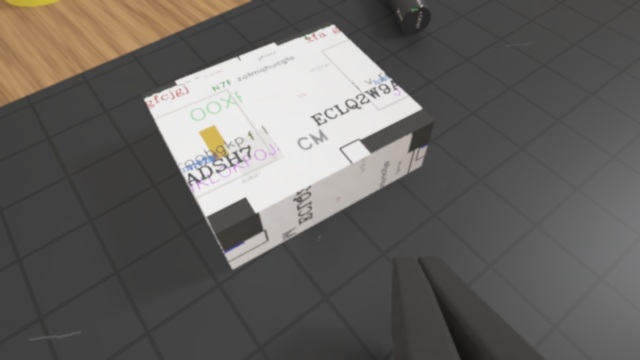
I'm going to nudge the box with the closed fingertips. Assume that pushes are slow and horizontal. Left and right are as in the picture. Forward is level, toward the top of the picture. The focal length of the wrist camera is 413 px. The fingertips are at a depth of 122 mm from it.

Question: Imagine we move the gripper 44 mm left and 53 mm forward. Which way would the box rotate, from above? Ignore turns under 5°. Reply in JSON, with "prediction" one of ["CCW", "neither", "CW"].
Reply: {"prediction": "CW"}

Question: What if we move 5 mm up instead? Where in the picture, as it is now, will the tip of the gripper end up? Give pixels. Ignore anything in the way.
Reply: (418, 286)

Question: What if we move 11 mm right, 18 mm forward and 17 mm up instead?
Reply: (456, 210)
